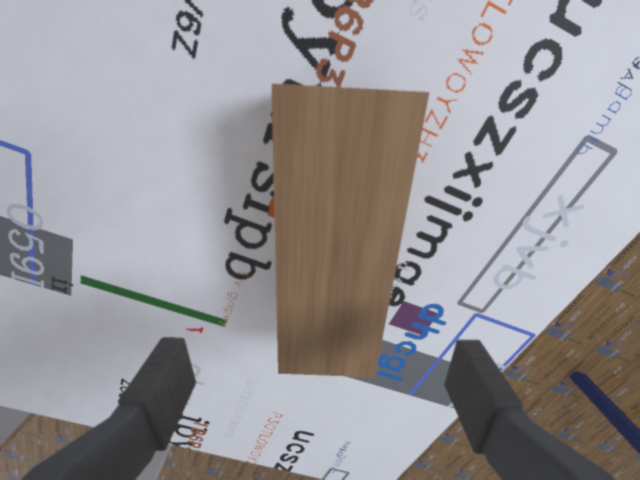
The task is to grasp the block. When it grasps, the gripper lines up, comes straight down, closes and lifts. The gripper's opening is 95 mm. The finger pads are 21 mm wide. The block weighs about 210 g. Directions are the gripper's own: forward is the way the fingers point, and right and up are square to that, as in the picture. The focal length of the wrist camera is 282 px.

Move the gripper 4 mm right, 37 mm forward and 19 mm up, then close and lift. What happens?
It's held firmly, and lifts cleanly.

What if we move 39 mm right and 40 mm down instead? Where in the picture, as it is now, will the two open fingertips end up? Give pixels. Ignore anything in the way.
[299, 429] and [521, 431]

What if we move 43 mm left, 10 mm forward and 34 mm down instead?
[119, 396] and [329, 398]

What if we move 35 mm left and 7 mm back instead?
[81, 377] and [355, 379]
